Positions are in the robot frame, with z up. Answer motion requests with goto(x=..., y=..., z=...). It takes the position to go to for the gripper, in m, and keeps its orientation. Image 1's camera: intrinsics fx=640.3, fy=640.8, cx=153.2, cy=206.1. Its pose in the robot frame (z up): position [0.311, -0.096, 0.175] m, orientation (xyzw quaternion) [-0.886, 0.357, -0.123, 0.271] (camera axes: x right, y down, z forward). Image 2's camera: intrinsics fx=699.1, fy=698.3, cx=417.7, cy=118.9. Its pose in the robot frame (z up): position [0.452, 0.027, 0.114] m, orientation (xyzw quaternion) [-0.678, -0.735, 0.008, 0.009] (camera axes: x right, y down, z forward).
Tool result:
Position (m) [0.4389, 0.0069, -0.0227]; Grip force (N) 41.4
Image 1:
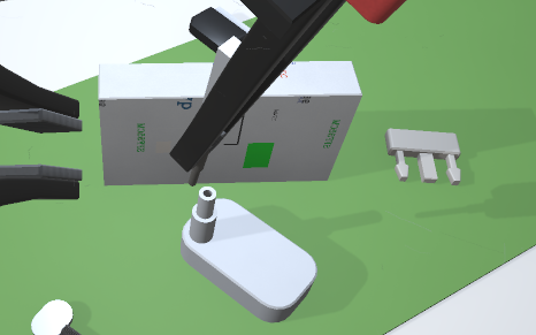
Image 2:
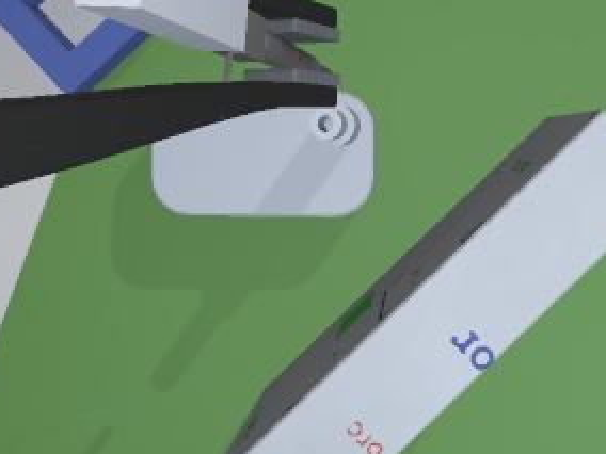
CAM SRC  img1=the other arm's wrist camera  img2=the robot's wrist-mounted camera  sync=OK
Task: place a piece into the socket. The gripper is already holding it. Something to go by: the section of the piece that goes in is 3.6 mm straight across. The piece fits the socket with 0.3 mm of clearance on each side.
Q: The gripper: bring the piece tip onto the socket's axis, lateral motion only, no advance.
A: goto(x=0.4494, y=0.0055, z=-0.0227)
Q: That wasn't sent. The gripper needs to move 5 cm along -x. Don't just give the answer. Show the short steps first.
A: Now at [0.4389, 0.0069, -0.0227]
Move by [-0.0500, 0.0000, 0.0000]
x: 0.4389 - 0.0500 = 0.3889
y: 0.0069 + 0.0000 = 0.0069
z: -0.0227 + 0.0000 = -0.0227
Answer: goto(x=0.3889, y=0.0069, z=-0.0227)
